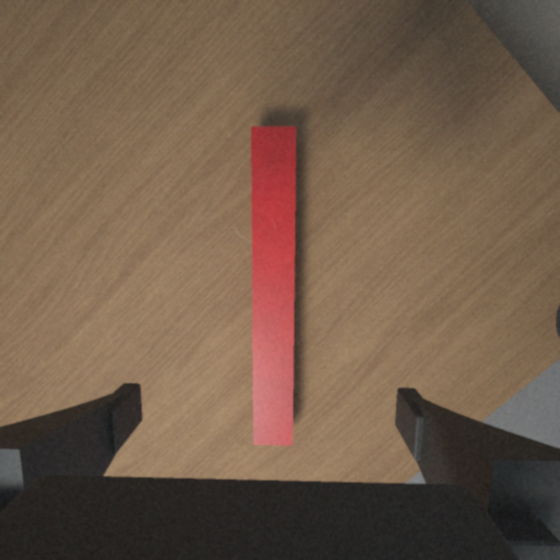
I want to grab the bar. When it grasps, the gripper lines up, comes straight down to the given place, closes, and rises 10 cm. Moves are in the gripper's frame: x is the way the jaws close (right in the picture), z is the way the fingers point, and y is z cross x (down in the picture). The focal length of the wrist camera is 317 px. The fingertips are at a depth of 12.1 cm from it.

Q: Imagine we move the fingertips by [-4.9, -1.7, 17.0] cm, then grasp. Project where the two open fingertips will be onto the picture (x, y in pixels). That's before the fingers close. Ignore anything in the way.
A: [173, 285] and [279, 286]

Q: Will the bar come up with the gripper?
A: No

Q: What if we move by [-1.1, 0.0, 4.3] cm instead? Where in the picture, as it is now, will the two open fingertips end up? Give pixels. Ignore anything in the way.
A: [158, 358] and [345, 361]

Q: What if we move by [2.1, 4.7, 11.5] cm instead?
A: [241, 381] and [369, 383]

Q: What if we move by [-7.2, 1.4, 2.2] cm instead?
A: [14, 402] and [220, 406]

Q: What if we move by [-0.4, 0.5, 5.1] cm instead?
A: [178, 362] and [356, 365]

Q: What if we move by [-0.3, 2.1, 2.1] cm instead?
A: [158, 420] and [370, 424]

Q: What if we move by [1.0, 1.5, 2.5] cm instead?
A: [189, 403] and [396, 407]
